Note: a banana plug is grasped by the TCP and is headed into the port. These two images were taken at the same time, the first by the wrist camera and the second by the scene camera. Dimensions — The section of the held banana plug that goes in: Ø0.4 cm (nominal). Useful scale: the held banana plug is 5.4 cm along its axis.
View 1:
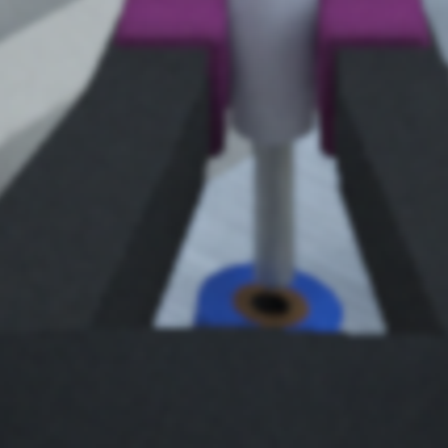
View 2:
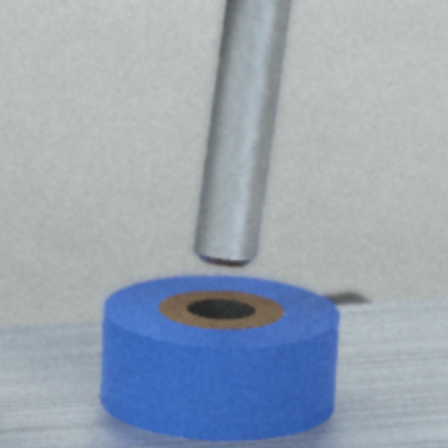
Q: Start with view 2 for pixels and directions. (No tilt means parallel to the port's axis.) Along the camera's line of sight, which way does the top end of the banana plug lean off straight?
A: Away from the camera
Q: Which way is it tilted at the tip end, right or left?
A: left
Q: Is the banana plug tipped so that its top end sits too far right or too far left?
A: right
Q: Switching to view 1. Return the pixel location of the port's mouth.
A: [270, 304]
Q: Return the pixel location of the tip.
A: [274, 280]
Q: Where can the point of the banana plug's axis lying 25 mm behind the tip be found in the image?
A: [273, 55]
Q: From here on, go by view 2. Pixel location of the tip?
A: [223, 263]
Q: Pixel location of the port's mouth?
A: [221, 309]
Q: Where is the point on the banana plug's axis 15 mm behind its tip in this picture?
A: [256, 18]
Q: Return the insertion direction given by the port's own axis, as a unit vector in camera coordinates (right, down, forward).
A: [-0.01, 0.93, 0.37]
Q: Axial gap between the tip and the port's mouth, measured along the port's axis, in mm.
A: 3.0 mm
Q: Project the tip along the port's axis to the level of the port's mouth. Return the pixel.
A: [221, 309]
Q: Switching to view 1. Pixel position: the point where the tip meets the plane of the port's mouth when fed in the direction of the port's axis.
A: [269, 304]
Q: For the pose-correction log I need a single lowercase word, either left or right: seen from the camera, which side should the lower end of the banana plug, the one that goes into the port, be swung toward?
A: left
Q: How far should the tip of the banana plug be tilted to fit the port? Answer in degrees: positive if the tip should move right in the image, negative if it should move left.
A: -9°
